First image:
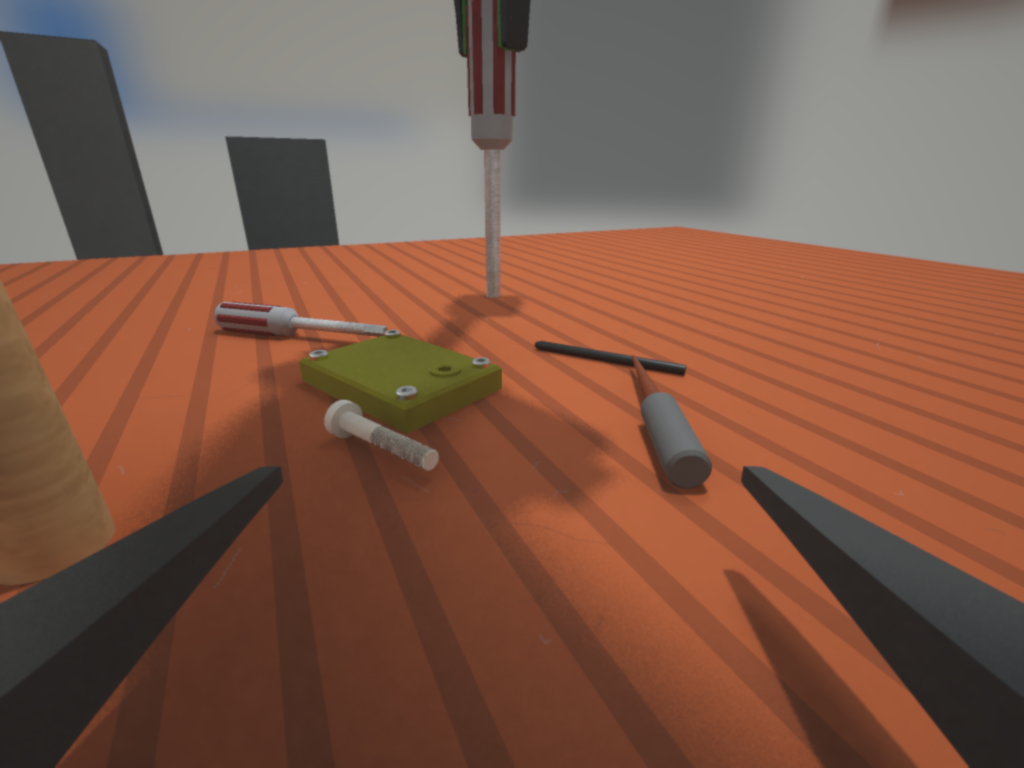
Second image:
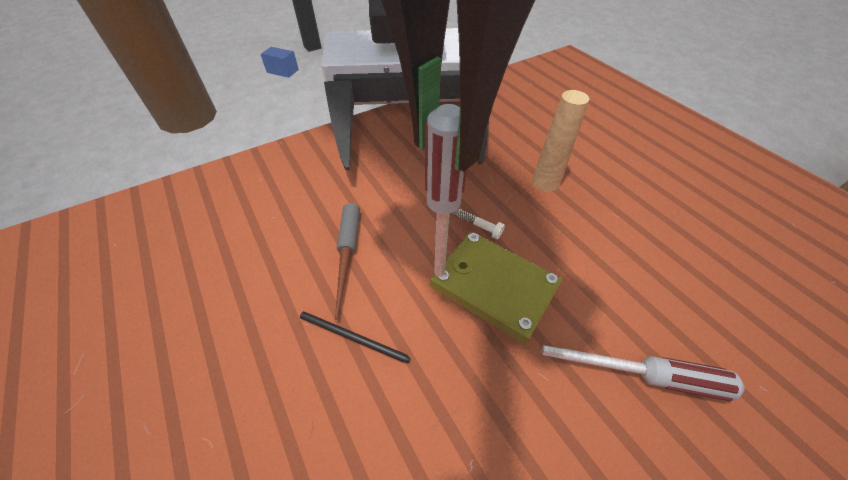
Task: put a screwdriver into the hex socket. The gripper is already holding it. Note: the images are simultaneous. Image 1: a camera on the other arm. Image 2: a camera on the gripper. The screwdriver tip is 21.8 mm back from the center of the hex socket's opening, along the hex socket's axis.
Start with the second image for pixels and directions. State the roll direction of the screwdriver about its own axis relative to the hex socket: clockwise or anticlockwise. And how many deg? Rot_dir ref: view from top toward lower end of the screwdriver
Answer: Can't tell exactly from this view: probably between 23 degrees clockwise and 8 degrees anticlockwise. I'd look again from closer, or from another side.

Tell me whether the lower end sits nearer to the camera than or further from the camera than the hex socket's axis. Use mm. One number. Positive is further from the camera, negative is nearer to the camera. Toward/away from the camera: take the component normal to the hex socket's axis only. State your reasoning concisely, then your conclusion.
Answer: The second image: lower end at (439, 273), hex socket at (463, 265)
The first image: lower end at (493, 296), hex socket at (445, 368)
Let g be the gap along the axis, d the offset away from the second image's camera, and s the offset to the right in the second image
s ≈ -12.6 mm
In the second image it looks -5.9 mm out along the axis: 0.57 g + 0.82 d + 0.04 s = -5.9
In the first image it looks 26.1 mm out along the axis: 0.93 g - 0.35 d + 0.13 s = 26.1
Solving: g = 21.7 mm, d = -21.6 mm
Final answer: -21.6

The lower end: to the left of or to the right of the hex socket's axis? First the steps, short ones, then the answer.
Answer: Lower end at (439, 273), hex socket at (463, 265)
Gap along the axis ≈ 21.8 mm
Pushed straight in, it lands at (438, 294)
Its miss has a component of 21.6 px to the left
Scale that way ≈ 1.71 px/mm
Offset = 21.6 / 1.71 = 12.6 mm
Final answer: left

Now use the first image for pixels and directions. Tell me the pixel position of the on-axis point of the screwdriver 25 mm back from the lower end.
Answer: (492, 227)

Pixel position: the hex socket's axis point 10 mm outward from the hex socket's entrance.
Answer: (443, 341)

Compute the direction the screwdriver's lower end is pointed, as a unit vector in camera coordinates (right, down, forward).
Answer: [-0.01, 0.91, 0.40]

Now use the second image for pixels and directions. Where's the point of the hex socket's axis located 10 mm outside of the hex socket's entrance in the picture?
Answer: (464, 255)

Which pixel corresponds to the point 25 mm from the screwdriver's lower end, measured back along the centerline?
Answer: (441, 243)

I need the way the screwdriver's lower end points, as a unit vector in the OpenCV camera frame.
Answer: [0.00, 0.62, 0.78]

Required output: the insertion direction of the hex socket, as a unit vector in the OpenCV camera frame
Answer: [0.00, 0.62, 0.78]

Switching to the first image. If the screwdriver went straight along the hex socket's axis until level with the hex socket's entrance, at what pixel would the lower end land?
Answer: (493, 351)

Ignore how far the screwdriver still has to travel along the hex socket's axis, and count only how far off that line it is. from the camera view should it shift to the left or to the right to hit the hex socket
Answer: to the left

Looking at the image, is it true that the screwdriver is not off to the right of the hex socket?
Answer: No

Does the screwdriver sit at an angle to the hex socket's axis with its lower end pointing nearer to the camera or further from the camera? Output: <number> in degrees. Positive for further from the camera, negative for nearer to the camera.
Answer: 0
